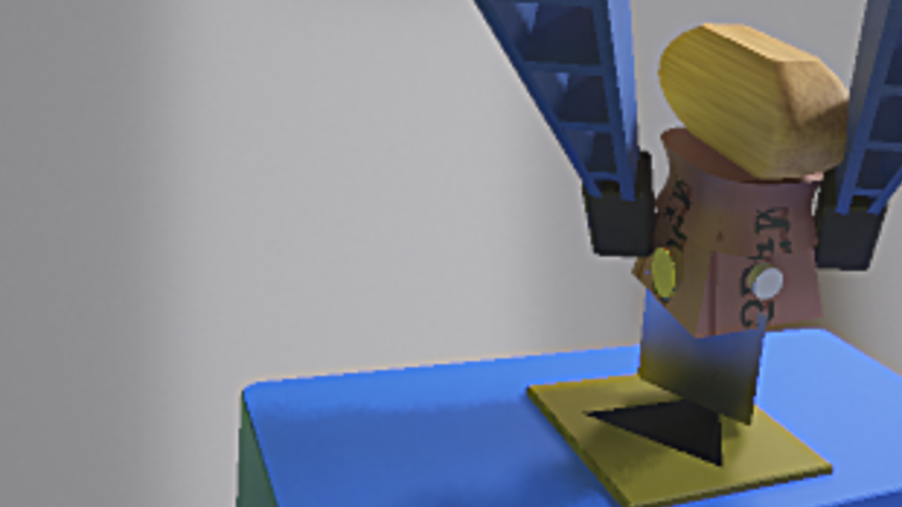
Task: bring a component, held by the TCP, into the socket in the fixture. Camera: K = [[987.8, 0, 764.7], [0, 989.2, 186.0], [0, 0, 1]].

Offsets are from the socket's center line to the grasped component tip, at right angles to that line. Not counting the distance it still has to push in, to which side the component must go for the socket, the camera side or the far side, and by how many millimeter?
To the camera side, 11.7 mm.
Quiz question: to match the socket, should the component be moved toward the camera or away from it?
Toward it
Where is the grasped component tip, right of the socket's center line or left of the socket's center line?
Right
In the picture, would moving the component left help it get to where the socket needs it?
Yes
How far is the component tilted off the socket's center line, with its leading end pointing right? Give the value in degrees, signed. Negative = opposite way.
1
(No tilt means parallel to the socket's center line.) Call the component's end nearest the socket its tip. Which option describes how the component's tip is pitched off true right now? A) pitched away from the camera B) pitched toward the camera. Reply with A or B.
A
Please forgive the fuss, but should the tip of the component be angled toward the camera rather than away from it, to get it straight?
Yes
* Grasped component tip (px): (712, 387)
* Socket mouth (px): (674, 423)
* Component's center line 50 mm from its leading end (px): (745, 143)
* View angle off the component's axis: 59°
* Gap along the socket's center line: 2.9 mm
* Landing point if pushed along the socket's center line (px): (710, 401)
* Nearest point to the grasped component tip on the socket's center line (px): (676, 408)
